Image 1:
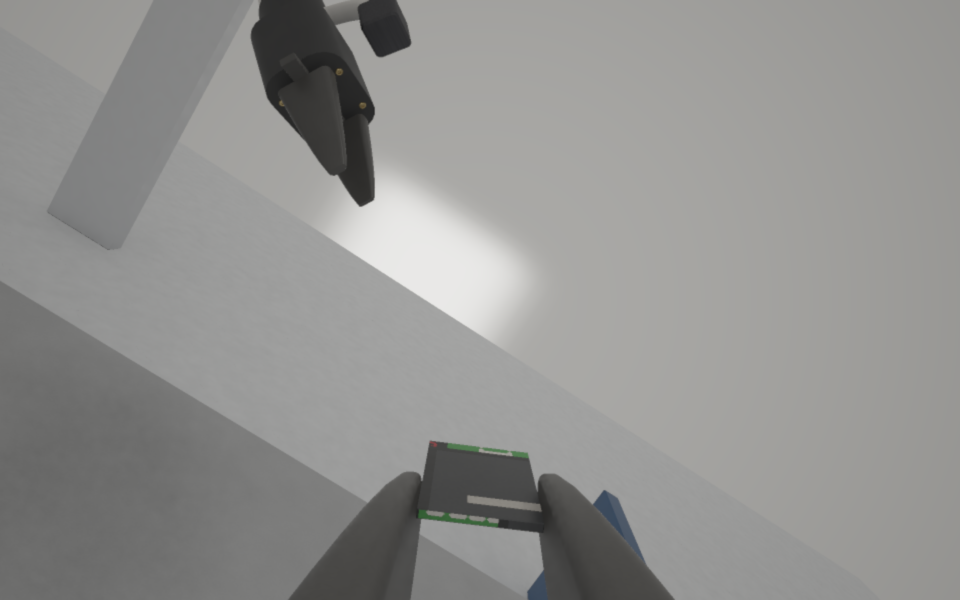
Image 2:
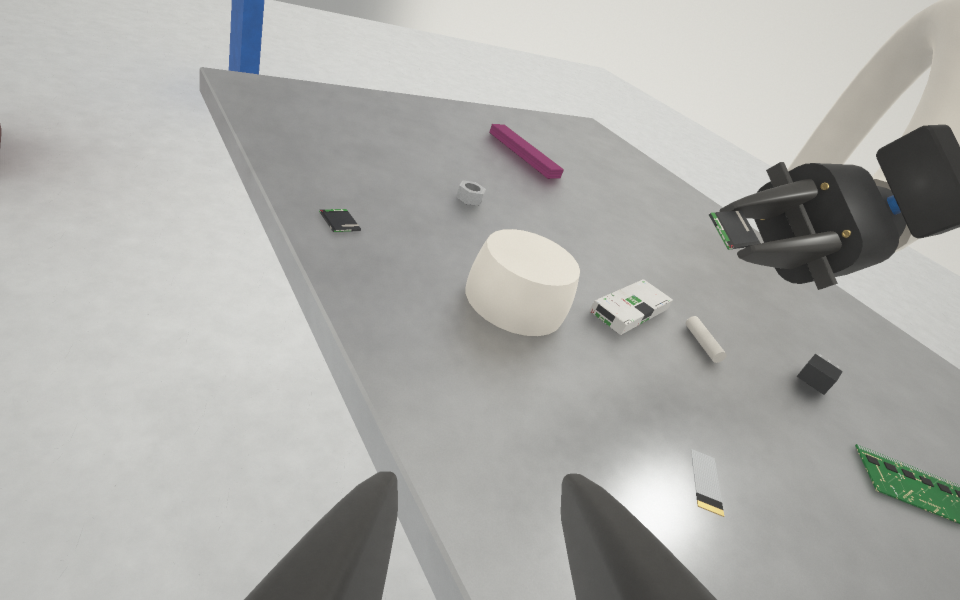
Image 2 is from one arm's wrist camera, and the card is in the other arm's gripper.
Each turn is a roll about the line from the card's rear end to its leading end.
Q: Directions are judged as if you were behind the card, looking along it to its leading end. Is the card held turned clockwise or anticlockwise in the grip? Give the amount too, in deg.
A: 7 degrees clockwise
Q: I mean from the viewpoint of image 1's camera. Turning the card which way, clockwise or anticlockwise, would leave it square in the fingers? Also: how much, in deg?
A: 7 degrees anticlockwise
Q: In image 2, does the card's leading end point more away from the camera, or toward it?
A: Toward
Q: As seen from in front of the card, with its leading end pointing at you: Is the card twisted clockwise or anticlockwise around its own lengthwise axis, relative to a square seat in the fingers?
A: Anticlockwise
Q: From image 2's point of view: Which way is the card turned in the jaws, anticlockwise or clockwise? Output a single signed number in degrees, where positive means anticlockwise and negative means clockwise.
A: 7
